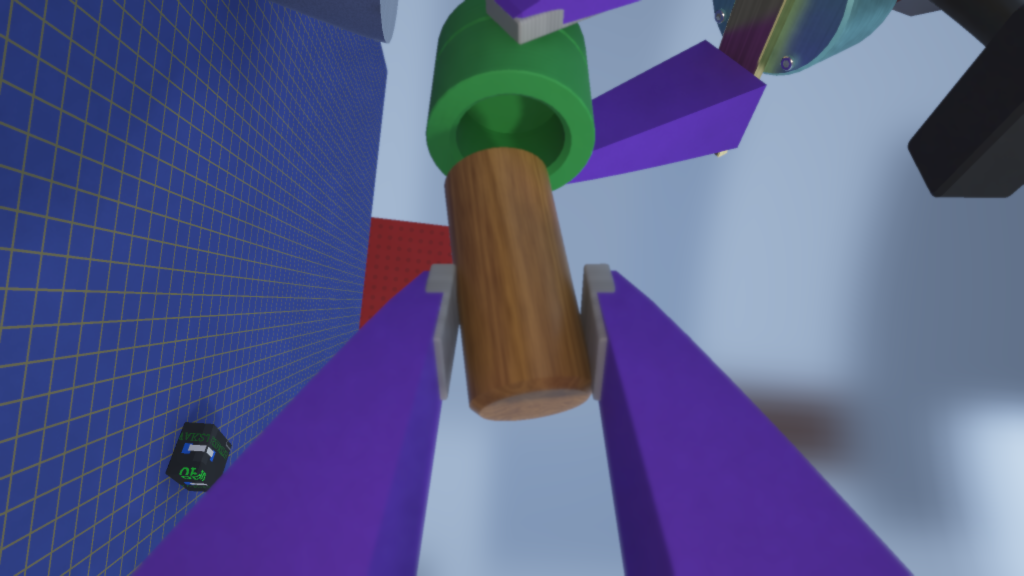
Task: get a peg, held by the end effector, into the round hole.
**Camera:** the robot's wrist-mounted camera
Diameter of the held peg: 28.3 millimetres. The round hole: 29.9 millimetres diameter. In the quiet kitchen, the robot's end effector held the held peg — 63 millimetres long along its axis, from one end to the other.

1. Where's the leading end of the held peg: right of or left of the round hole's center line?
left
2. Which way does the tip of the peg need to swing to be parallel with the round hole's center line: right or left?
right
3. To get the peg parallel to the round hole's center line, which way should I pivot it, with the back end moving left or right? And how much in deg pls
left, 9.1°
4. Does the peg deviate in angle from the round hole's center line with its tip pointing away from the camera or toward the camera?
toward
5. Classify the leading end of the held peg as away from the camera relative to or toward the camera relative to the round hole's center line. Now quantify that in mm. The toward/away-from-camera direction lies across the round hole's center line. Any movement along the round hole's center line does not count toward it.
away, 5 mm
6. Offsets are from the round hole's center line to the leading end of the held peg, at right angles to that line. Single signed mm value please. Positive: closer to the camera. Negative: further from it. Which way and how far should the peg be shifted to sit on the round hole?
5
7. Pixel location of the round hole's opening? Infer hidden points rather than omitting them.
[510, 144]
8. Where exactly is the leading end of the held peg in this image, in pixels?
[495, 178]
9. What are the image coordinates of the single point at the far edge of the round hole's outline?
[508, 182]
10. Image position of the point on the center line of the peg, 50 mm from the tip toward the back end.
[524, 350]
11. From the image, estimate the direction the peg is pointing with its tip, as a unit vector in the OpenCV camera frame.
[-0.15, -0.88, 0.44]
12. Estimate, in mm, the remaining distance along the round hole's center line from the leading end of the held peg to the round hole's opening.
8 mm
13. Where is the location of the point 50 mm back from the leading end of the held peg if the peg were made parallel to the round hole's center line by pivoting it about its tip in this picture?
[490, 344]
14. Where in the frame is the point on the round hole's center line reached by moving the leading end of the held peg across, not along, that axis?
[510, 166]
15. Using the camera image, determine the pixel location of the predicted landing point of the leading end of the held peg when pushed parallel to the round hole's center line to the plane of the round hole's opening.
[496, 156]
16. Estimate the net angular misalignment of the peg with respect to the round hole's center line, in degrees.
10.2°
